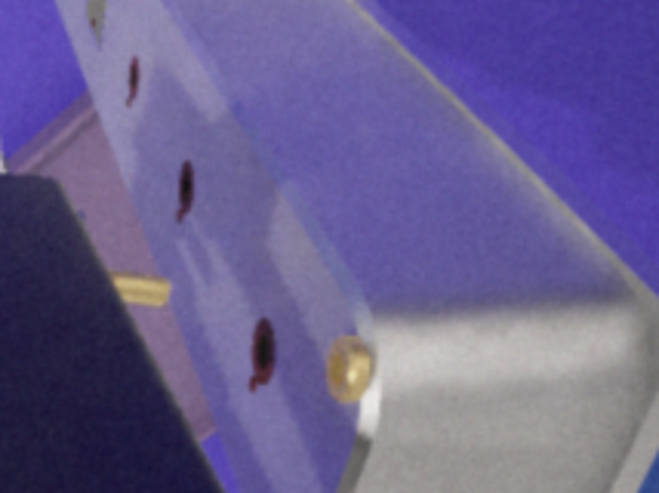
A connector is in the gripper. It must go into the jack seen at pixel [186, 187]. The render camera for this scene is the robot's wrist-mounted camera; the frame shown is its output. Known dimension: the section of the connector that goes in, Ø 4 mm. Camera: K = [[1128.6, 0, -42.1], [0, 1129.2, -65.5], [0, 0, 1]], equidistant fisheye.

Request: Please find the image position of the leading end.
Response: (167, 293)
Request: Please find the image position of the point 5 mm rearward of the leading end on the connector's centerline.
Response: (130, 287)
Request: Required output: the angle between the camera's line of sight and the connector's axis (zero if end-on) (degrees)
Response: 79°
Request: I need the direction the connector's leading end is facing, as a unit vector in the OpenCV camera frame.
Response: [0.98, 0.17, -0.05]
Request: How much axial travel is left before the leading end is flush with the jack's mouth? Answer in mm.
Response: 7 mm
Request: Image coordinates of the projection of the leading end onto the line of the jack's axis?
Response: (137, 186)
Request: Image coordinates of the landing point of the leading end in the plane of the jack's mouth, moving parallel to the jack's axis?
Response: (221, 292)
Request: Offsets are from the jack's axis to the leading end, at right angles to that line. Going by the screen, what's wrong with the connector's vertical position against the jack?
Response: It's low
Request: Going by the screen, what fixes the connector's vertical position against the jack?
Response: Bring it higher
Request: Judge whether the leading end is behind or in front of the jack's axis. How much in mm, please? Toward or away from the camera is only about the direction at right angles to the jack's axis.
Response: In front, 18 mm
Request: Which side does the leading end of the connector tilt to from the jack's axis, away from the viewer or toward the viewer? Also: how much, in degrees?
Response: Unclear from this view: probably between 13° toward and 15° away. I'd look again from closer, or from another side.
